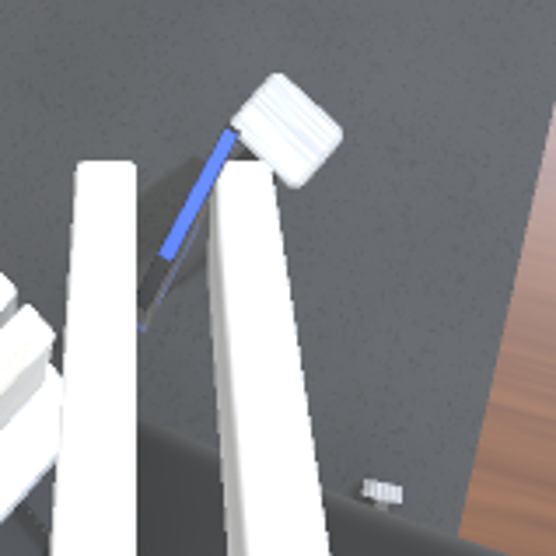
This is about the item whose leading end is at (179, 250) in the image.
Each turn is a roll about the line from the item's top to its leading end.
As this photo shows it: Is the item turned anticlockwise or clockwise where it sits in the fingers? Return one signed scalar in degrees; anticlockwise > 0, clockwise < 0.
-30

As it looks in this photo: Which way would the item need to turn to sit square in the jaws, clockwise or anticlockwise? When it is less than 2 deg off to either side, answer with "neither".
Anticlockwise

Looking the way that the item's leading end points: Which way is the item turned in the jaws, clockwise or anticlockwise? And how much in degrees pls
Clockwise, 30 deg

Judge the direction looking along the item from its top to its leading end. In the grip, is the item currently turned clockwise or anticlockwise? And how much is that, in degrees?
Clockwise, 30 deg
